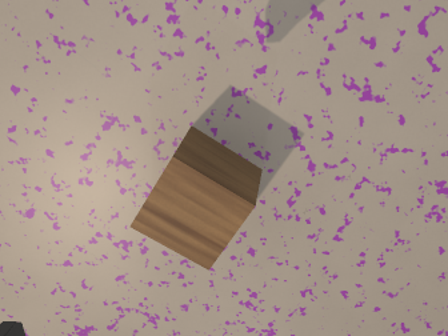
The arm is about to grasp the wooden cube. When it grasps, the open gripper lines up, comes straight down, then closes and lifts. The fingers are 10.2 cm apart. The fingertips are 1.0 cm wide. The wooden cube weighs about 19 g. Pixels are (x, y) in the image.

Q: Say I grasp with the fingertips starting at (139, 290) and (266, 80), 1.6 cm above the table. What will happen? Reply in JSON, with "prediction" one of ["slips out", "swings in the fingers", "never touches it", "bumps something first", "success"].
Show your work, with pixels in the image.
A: Way in: clear.
The fingers overlap it by 1.6 cm from their tips.
Width at the pads: 3.1 cm
Once gripped, the pads press on it head-on.
Weight: about 19 g
Center of mass: (200, 196), 0.1 cm horizontally from the middle of where it's gripped
The pads can hold that.
Answer: {"prediction": "success"}
